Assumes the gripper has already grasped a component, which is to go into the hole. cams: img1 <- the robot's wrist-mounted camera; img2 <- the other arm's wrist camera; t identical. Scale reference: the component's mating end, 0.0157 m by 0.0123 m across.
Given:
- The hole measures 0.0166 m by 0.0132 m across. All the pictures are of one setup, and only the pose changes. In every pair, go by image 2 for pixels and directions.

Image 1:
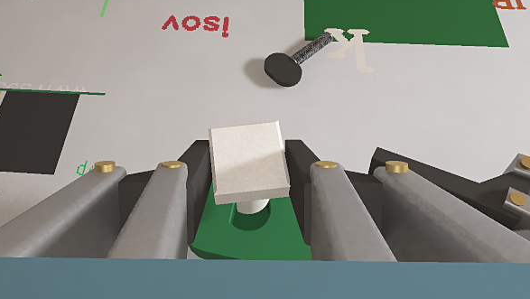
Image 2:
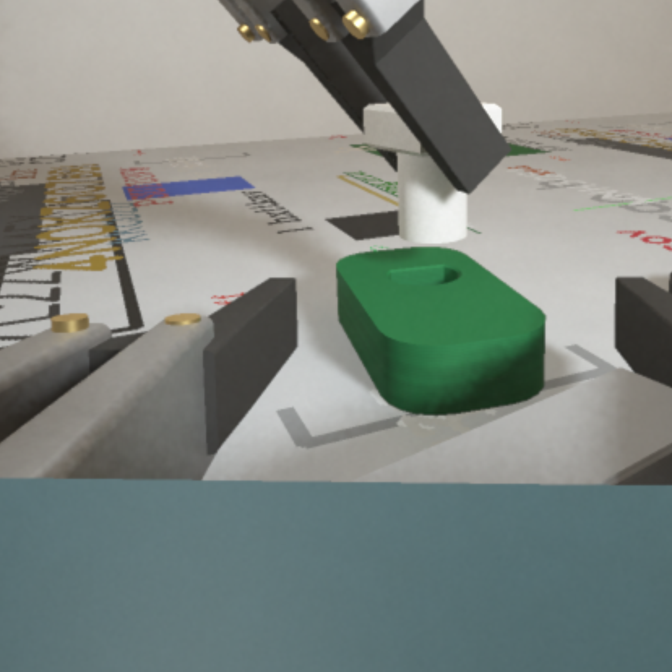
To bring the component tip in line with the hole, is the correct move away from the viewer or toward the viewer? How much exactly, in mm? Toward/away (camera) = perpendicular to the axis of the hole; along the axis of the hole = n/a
0.8 mm toward
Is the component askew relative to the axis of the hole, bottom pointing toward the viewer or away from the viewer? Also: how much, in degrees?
0.0 degrees
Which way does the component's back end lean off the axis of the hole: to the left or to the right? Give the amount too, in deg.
0.0 degrees
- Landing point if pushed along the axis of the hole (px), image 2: [433, 272]
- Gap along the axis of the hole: 9.2 mm

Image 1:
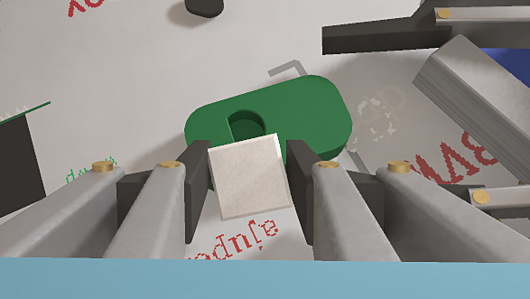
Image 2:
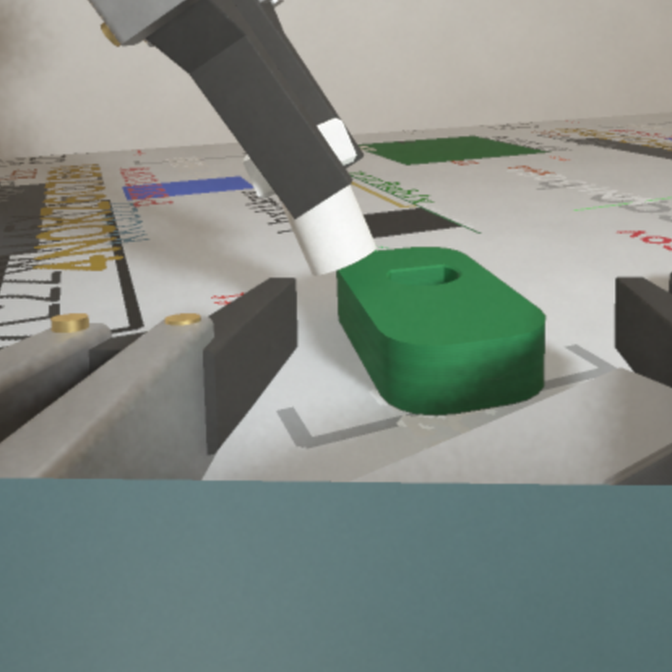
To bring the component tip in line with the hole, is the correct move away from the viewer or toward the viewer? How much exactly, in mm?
3.4 mm away
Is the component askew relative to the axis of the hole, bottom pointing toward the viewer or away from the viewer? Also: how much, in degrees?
5.5 degrees toward
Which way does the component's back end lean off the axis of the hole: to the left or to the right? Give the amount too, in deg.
21.1 degrees left
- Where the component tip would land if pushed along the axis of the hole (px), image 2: [345, 280]
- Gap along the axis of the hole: 4.8 mm

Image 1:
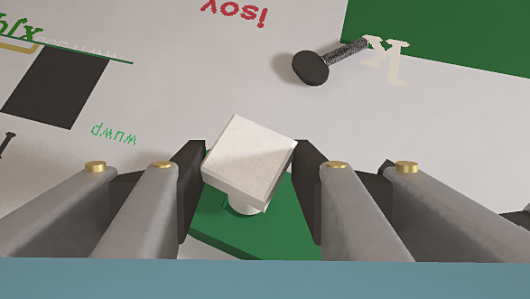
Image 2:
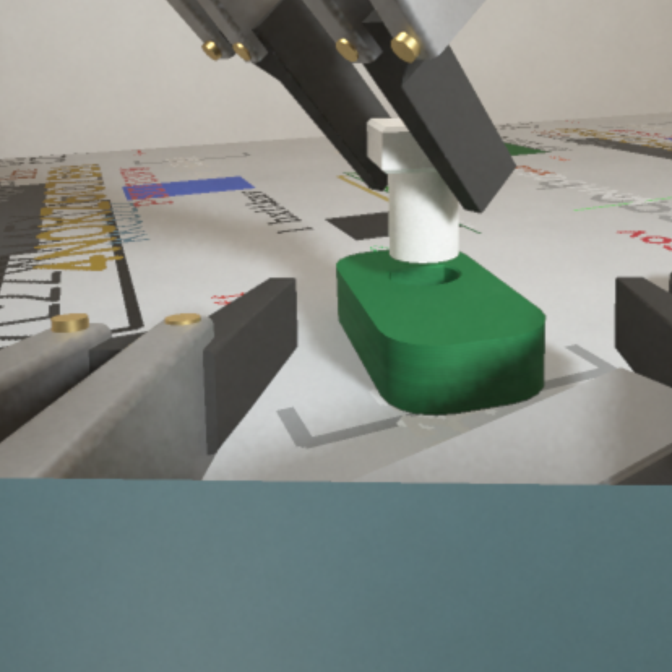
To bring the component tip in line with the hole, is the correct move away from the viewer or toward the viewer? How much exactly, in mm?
2.8 mm away
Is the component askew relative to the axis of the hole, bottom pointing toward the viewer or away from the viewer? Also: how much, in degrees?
0.8 degrees toward
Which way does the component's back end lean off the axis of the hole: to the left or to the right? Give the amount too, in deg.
0.5 degrees right
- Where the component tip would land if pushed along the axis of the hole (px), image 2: [424, 277]
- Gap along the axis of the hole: 5.8 mm

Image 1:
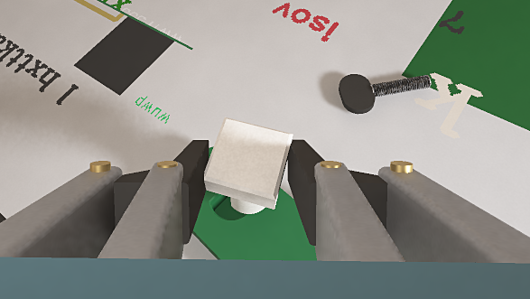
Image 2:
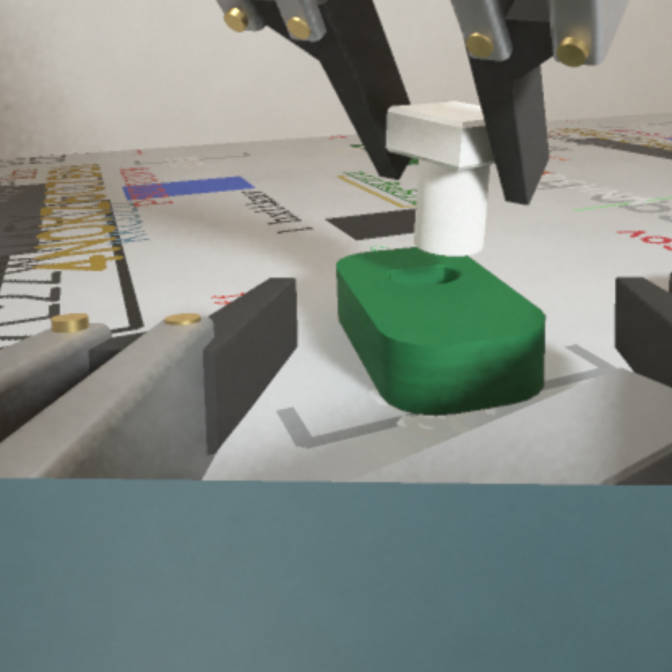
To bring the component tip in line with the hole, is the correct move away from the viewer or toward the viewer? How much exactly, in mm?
4.9 mm away
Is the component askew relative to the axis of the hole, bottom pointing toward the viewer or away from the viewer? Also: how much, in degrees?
3.6 degrees away
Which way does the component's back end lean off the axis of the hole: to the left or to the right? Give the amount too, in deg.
4.6 degrees right
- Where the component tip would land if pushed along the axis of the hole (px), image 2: [448, 279]
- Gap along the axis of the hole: 8.5 mm

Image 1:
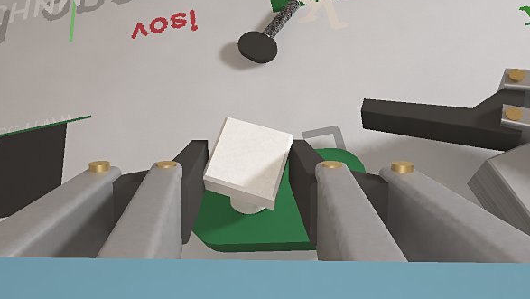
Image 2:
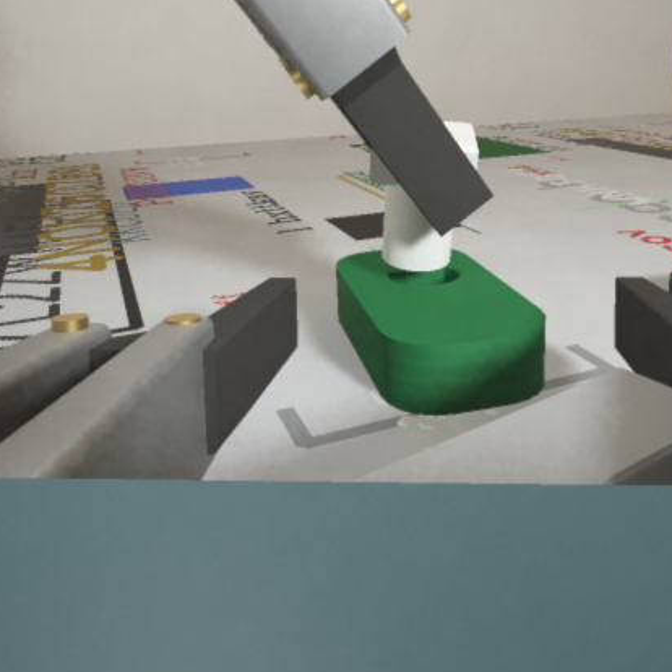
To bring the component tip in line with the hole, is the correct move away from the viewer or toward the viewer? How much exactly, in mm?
0.6 mm away
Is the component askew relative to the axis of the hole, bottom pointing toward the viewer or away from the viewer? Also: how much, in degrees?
7.7 degrees away
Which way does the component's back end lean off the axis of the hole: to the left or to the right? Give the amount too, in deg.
4.9 degrees right
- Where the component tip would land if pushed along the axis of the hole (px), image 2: [416, 274]
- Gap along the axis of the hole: 4.3 mm
